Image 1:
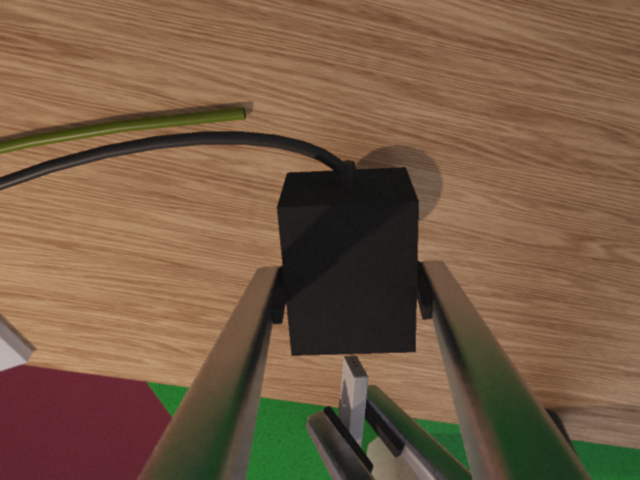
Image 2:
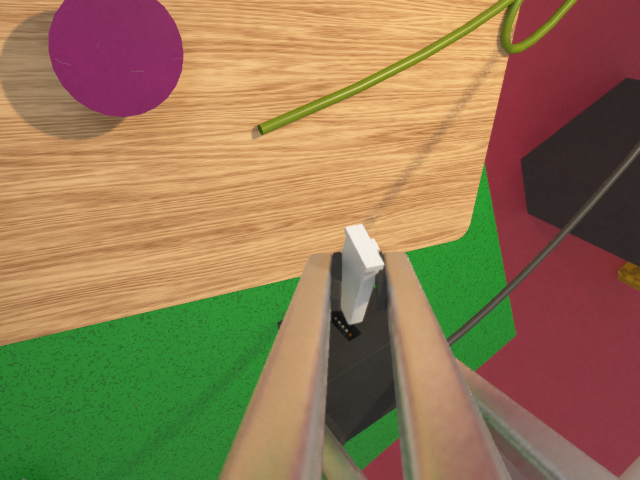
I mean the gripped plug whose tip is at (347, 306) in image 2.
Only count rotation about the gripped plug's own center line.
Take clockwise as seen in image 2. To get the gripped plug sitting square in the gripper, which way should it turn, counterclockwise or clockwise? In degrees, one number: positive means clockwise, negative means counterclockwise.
22

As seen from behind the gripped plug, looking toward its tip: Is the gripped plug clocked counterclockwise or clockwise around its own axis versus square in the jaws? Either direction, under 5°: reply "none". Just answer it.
Counterclockwise

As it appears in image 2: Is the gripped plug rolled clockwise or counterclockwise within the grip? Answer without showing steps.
Counterclockwise

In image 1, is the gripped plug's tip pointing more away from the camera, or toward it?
Toward

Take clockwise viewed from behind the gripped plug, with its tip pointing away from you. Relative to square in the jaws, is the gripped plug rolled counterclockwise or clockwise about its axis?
Counterclockwise
